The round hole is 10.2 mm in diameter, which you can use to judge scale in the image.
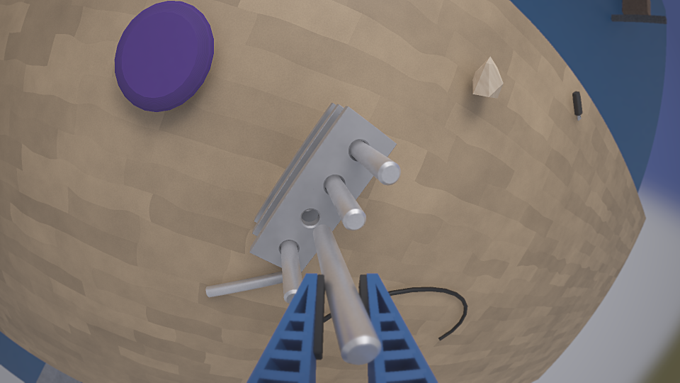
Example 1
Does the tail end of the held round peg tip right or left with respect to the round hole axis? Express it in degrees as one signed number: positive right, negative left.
0
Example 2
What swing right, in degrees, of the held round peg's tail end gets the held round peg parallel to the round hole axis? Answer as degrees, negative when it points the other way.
0
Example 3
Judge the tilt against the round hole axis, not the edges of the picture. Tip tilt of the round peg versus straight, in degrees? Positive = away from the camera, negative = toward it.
+10°
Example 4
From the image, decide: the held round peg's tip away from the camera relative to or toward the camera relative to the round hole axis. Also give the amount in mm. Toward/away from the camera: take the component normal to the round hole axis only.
away, 1.0 mm
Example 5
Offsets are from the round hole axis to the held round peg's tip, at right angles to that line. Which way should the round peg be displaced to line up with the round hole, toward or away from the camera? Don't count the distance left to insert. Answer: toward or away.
toward
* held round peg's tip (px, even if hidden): (322, 232)
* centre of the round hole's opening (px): (310, 218)
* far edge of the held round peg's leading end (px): (324, 239)
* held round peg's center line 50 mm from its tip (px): (339, 285)
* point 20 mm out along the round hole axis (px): (315, 236)
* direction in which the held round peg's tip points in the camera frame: [-0.17, -0.20, 0.97]
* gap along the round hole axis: 16.3 mm
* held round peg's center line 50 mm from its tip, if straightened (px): (345, 303)
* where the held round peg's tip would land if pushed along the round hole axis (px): (317, 218)
